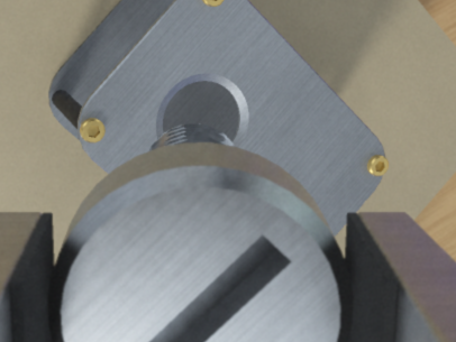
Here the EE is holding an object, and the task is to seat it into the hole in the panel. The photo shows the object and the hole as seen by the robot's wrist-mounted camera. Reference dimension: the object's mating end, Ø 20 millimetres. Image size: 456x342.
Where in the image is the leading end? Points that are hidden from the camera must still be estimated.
(193, 170)
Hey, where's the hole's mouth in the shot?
(203, 122)
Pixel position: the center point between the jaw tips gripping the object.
(199, 284)
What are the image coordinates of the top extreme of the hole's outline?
(203, 81)
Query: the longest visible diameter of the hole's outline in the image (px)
83 px
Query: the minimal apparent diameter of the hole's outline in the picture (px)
75 px
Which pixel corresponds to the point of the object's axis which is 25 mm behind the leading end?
(195, 210)
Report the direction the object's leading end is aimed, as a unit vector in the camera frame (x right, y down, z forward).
[0.00, -0.25, 0.97]
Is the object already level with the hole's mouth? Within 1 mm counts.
no
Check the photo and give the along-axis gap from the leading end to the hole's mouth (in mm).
39.0 mm
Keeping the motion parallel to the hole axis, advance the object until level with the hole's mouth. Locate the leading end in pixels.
(137, 125)
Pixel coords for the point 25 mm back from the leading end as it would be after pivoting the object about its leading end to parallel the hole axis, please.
(243, 210)
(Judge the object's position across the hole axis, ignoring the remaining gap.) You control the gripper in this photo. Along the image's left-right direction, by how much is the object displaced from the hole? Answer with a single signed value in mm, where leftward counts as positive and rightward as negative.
+17.0 mm
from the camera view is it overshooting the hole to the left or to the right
to the left
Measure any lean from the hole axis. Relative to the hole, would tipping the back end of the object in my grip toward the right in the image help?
Yes
